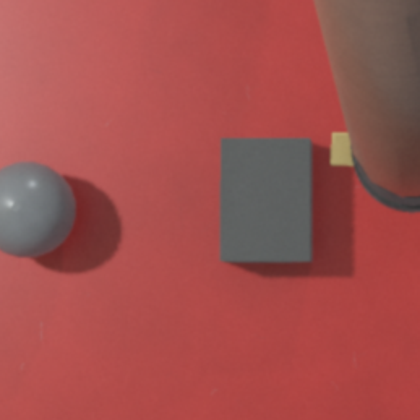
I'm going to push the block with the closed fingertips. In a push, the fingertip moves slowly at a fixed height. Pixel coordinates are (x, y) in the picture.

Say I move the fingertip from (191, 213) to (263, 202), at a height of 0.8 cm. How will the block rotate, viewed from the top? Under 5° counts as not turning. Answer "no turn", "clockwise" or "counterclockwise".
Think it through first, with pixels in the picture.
In the picture, it goes mostly right.
The center of mass is at (266, 200).
The push's line passes through the center of mass.
Pushing right, through the center of mass, slides it with almost no turn.
Answer: no turn
